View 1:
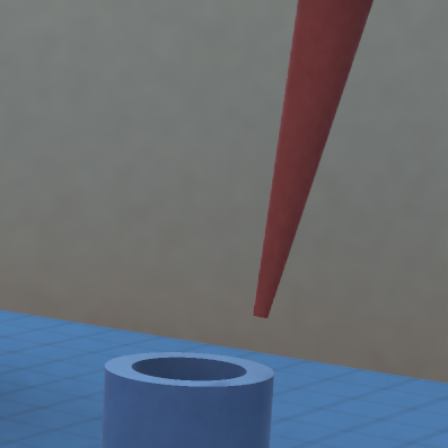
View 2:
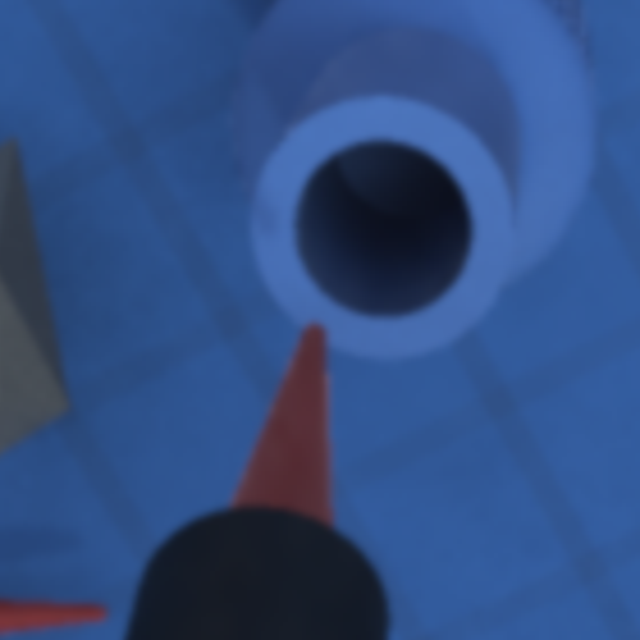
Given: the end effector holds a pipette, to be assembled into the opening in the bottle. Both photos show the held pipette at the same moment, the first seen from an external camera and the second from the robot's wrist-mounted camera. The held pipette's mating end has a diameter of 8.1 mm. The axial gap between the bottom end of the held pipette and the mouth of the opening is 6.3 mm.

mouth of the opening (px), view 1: (188, 368)
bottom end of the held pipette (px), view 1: (260, 316)
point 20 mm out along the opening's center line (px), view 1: (198, 187)
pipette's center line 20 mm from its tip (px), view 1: (303, 134)
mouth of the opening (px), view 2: (383, 230)
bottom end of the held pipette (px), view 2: (314, 333)
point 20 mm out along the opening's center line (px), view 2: (363, 293)
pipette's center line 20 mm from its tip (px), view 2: (289, 469)
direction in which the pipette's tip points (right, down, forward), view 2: [0.00, -0.54, 0.84]
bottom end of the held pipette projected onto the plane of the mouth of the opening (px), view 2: (322, 312)
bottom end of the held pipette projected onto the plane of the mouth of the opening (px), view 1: (256, 373)
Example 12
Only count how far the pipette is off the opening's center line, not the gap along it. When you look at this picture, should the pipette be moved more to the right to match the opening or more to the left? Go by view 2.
right
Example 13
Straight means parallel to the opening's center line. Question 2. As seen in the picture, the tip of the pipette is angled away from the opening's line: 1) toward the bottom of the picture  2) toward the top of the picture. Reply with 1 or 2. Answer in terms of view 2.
2
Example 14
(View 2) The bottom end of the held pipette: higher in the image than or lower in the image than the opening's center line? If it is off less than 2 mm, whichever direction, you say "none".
lower
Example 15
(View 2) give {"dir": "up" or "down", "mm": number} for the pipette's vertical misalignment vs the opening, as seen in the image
{"dir": "down", "mm": 5.9}
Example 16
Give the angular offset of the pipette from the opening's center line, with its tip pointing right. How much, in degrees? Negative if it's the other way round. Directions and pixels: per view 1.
-10
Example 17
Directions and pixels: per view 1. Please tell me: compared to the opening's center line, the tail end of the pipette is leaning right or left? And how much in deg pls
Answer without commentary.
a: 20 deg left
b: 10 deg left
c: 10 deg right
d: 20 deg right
c
